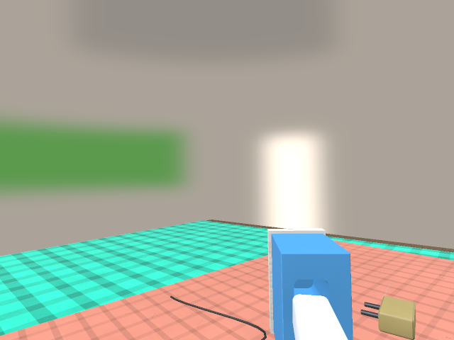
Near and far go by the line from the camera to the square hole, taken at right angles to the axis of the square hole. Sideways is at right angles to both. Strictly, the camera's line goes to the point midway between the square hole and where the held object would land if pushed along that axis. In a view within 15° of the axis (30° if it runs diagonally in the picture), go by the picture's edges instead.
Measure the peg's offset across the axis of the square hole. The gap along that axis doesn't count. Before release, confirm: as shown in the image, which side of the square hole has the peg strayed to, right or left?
Left
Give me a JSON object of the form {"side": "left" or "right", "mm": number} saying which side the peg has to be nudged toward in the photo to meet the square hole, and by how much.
{"side": "right", "mm": 5.5}
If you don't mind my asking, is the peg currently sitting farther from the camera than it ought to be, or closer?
farther
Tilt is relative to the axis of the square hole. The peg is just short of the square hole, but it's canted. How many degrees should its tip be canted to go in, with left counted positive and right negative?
+4°
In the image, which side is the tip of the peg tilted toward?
Right
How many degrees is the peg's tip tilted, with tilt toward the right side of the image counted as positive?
4°
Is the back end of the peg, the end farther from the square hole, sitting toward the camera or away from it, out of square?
Toward the camera
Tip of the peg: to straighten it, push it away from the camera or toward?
Toward
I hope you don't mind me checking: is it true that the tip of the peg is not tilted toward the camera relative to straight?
Yes
